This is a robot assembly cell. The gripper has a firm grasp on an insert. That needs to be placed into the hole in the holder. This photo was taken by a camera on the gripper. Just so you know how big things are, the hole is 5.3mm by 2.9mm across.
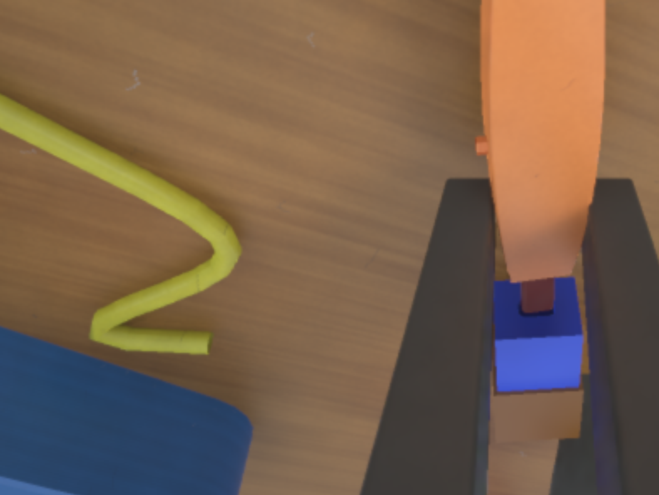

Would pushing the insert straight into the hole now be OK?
No. Roll the insert 5.6° clockwise, as seen from its back end. Then push it straight in.
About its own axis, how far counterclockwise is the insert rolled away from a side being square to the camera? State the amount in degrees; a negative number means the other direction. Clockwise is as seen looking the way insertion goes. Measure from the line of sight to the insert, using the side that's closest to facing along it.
+10.8
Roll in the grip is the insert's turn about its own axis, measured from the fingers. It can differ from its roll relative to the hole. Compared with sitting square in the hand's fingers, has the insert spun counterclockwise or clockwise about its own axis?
Counterclockwise
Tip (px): (537, 304)
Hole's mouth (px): (536, 307)
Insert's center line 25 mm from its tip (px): (538, 192)
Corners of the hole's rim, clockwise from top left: (519, 300), (552, 298), (554, 314), (520, 316)
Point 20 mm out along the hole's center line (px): (537, 220)
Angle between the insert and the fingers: 90.0°
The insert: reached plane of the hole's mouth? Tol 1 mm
Yes
